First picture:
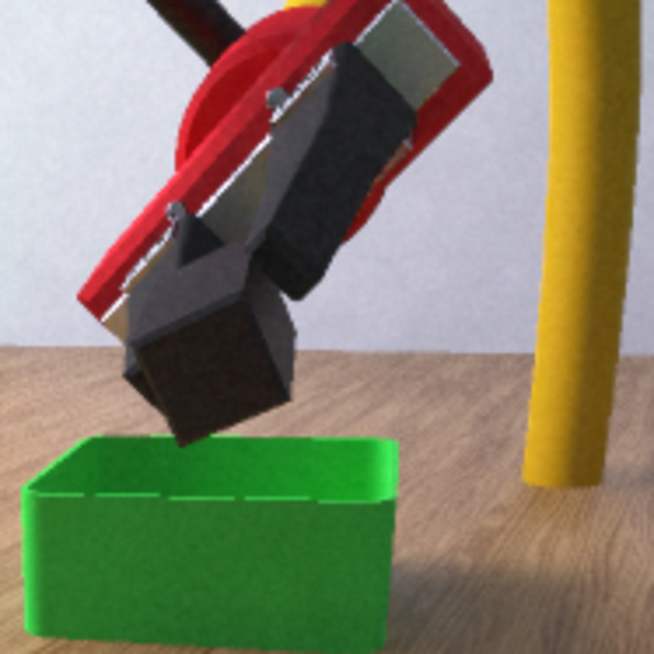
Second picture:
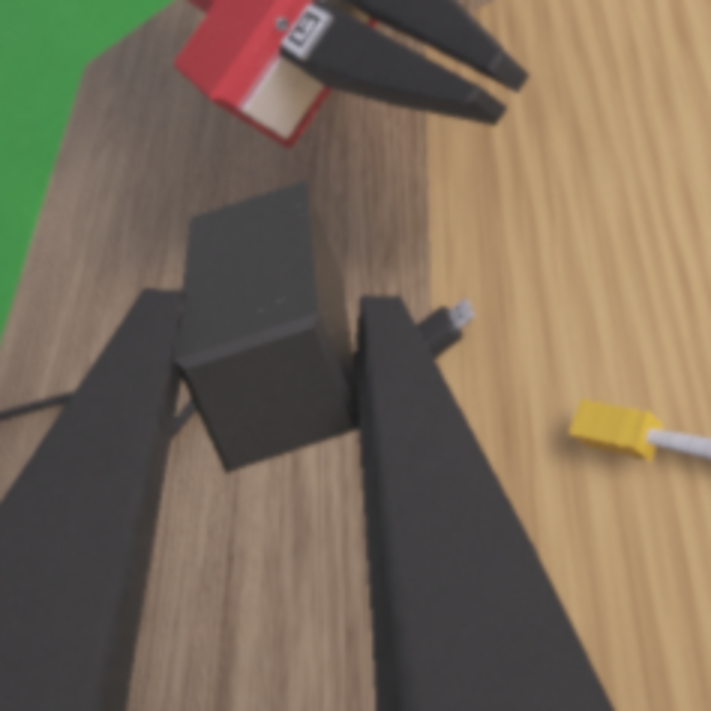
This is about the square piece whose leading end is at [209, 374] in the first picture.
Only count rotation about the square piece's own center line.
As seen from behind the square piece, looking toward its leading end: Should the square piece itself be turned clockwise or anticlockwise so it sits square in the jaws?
Clockwise

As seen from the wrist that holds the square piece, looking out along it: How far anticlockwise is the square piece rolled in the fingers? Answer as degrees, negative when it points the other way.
21
